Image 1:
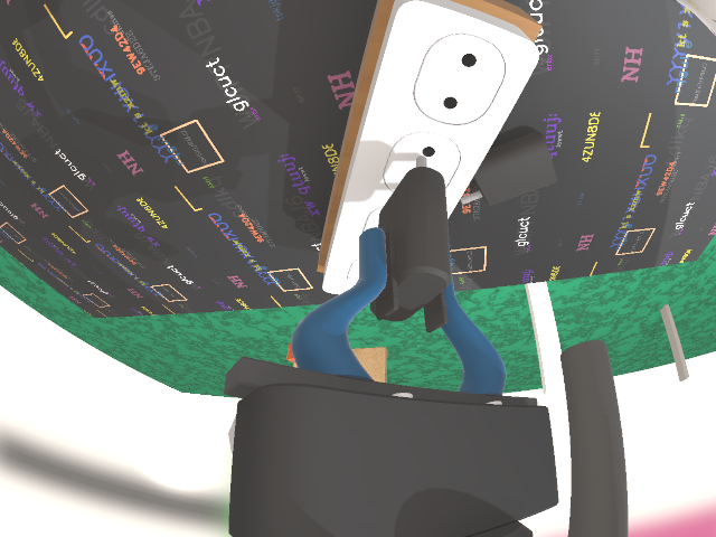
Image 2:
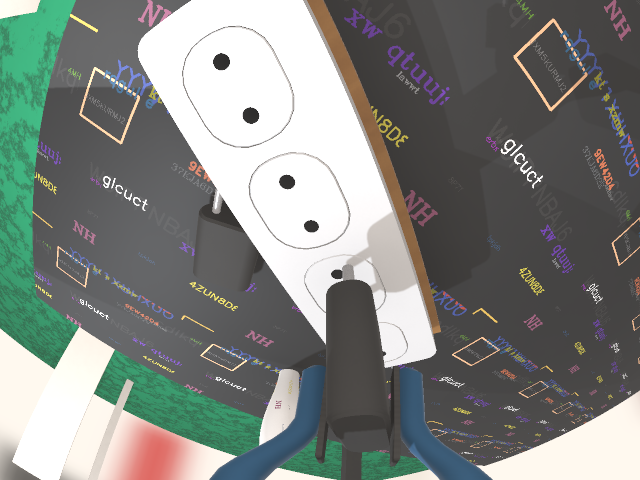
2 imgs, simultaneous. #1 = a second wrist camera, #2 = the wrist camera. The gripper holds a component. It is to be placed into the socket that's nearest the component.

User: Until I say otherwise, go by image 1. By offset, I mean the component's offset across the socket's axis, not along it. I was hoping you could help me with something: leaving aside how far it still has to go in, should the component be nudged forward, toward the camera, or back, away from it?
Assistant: forward
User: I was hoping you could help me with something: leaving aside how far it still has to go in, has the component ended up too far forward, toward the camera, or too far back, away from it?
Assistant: back
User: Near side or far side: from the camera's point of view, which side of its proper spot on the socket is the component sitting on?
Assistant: Far side
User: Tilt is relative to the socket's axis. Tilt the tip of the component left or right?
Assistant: Left
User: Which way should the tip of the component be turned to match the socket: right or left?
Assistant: Left
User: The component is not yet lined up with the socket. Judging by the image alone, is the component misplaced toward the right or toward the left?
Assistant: Toward the left
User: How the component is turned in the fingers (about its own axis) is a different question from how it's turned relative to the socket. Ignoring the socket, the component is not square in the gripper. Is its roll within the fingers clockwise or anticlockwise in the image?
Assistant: Anticlockwise
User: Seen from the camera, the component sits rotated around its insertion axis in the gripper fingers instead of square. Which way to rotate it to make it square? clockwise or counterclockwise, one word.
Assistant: clockwise
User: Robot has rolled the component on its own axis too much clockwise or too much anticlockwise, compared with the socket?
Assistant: clockwise
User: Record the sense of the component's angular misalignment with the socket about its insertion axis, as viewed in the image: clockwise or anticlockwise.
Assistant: clockwise
